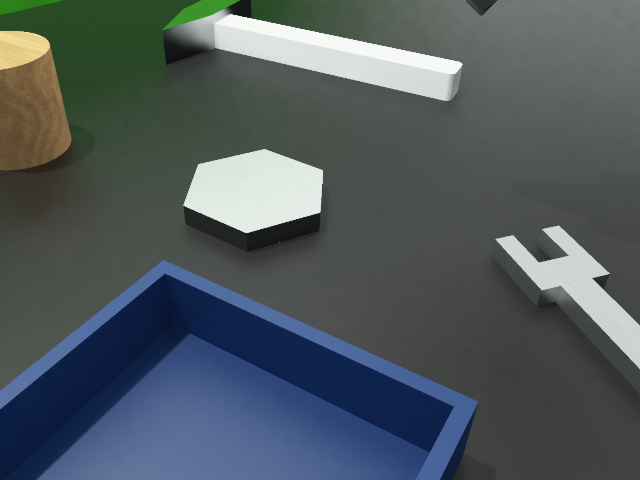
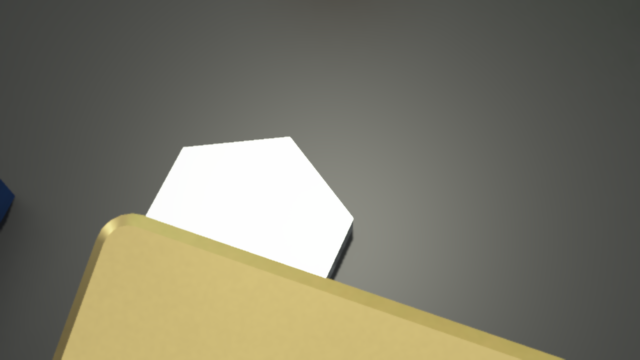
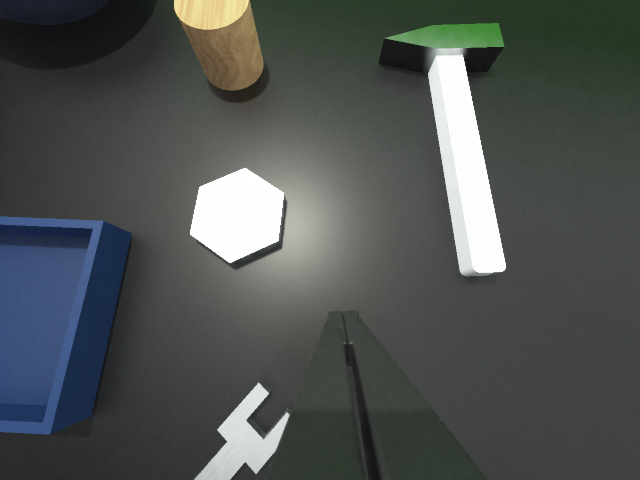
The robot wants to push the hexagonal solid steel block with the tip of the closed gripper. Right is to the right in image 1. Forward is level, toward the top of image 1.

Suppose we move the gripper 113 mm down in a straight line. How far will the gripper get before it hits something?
About 109 mm
